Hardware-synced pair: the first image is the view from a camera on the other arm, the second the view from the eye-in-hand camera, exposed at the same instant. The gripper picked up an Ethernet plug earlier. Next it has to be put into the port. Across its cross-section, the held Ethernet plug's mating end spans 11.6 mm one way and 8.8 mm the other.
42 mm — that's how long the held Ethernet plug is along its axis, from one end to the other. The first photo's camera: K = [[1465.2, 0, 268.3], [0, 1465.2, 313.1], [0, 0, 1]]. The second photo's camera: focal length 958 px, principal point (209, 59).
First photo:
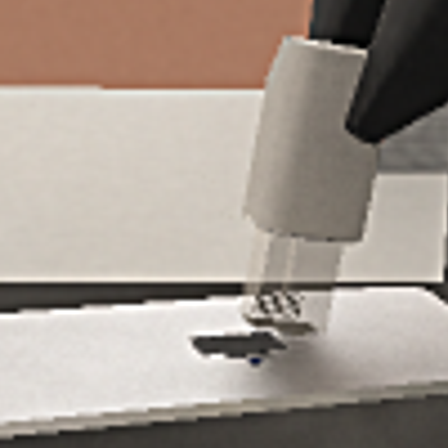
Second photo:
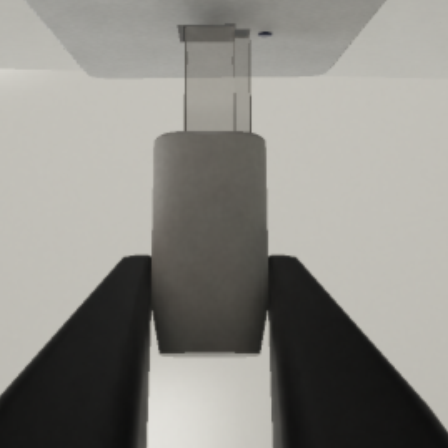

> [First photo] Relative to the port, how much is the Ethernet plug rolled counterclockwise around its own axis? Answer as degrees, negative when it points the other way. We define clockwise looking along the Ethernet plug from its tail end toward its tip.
0

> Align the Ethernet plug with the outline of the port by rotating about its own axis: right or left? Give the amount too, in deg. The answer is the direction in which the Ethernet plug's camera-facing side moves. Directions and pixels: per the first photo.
0°
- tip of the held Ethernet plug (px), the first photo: (281, 325)
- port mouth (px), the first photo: (236, 343)
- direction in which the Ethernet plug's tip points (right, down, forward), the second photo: [0.00, -0.94, 0.33]
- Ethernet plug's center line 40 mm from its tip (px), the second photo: (209, 339)

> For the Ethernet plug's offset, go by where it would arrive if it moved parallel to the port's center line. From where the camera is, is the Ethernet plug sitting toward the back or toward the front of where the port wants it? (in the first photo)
back

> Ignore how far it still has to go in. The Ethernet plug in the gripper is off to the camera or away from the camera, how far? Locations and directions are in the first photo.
Away from the camera, 1.8 mm.
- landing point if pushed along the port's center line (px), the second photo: (209, 24)
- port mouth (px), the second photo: (206, 33)

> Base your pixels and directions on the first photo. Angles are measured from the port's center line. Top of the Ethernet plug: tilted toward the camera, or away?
Away

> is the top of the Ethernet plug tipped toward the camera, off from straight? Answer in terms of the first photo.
no
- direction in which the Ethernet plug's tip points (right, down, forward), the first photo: [-0.19, 0.95, 0.24]
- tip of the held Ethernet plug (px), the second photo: (209, 41)
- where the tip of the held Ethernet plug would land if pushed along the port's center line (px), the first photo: (281, 340)
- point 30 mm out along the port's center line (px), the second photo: (208, 241)
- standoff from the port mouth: 2.4 mm
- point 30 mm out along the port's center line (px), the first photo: (241, 145)
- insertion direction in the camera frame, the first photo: [-0.03, 0.95, 0.31]

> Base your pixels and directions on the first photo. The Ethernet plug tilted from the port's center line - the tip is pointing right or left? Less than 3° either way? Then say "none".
left

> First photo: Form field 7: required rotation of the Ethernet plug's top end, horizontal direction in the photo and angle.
Left, 9°

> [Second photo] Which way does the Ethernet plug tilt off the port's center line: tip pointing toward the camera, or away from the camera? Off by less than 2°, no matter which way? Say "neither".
away

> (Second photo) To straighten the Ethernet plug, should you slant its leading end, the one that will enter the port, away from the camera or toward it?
toward
